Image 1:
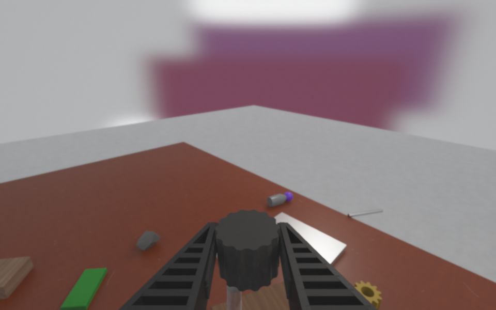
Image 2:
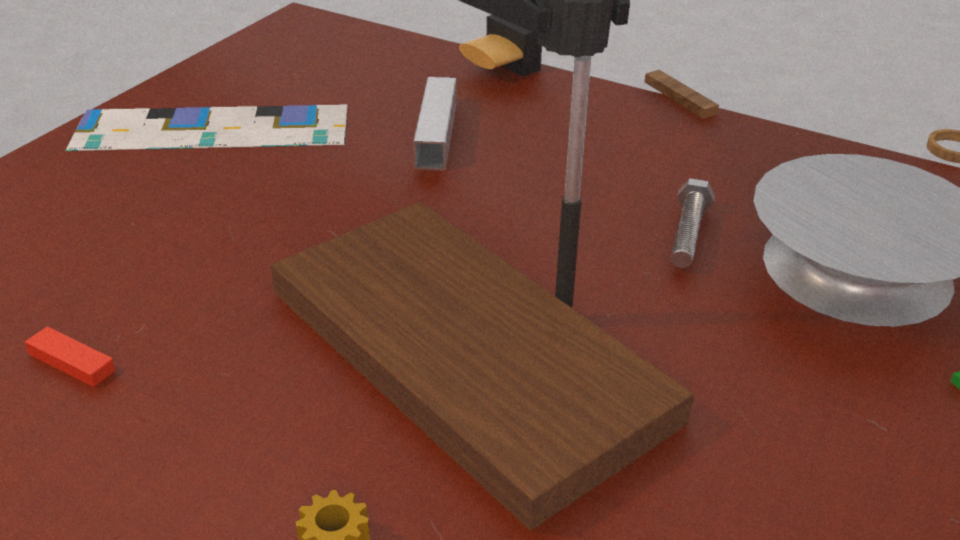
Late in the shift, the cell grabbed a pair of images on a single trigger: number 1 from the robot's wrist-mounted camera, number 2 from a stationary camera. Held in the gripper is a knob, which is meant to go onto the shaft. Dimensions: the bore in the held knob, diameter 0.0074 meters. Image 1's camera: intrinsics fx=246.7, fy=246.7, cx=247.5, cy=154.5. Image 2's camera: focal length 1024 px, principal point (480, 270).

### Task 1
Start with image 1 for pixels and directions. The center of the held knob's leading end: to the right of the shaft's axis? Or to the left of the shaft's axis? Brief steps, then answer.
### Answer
Leading end at (248, 265), shaft at (234, 286)
Gap along the axis ≈ 9.4 mm
Pushed straight on, it lands at (248, 280)
Its miss has a component of 14.4 px to the right
Scale that way ≈ 2.04 px/mm
Offset = 14.4 / 2.04 = 7.1 mm
Answer: Right
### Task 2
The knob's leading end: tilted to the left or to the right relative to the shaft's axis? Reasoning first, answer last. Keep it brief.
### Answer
Leading end at (248, 265)
20 mm back along its center line: (247, 231)
If it were straight, that would be at (249, 231)
The difference has a component of 1.9 px to the left
At about 2.2 px/mm, that's 1.9 / 2.2 = 0.9 mm
Its upper end leans asin(0.9 / 20) = 3° that way, so its leading end points to the right
Answer: Right
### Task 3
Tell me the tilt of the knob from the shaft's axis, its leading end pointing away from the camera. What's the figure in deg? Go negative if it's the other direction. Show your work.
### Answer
If it were straight, the knob would be seen about 45° from end-on
It's seen about 45° from end-on
Its upper end leans 45 - 45 = 0°
Answer: 0
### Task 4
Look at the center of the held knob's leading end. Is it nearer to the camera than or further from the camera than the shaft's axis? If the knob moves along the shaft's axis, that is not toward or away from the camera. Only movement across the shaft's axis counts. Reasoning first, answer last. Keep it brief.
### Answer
Image 1: leading end at (248, 265), shaft at (234, 286)
Image 2: leading end at (572, 42), shaft at (582, 57)
Let g be the gap along the axis, d the offset away from image 1's camera, and s the offset to the right in image 1
s ≈ 7.0 mm
In image 1 it looks 8.6 mm out along the axis: 0.66 g + 0.75 d - 0.03 s = 8.6
In image 2 it looks 6.0 mm out along the axis: 0.91 g - 0.38 d - 0.18 s = 6.0
Solving: g = 9.4 mm, d = 3.5 mm
Answer: Further
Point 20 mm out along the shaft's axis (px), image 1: (233, 253)
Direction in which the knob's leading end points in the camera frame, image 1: [0.03, 0.93, 0.35]
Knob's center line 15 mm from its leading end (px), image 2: (576, 7)
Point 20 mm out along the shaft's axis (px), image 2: (586, 12)
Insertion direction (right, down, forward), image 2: [-0.01, 0.80, 0.59]
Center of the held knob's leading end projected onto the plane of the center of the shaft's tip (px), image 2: (570, 63)
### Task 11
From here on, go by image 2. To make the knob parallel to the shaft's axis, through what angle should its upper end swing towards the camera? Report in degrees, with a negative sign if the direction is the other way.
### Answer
1
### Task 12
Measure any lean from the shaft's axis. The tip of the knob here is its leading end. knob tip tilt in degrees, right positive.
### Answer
-2
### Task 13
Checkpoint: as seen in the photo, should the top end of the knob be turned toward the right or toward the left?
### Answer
left
